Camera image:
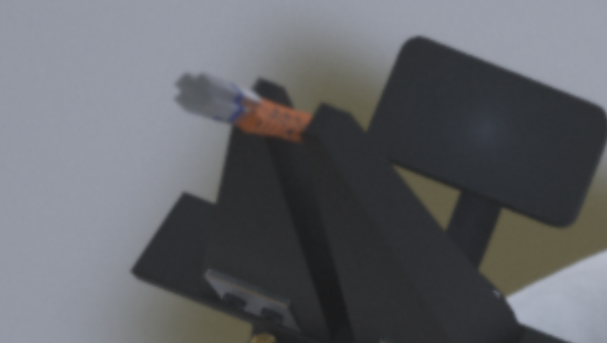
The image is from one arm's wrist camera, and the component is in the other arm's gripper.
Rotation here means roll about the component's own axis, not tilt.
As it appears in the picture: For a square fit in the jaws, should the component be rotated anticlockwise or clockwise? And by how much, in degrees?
Anticlockwise, 24°
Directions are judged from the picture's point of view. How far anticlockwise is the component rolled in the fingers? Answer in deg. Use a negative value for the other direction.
-24
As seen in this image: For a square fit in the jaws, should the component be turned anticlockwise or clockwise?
Anticlockwise
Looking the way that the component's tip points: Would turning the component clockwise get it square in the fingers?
Yes
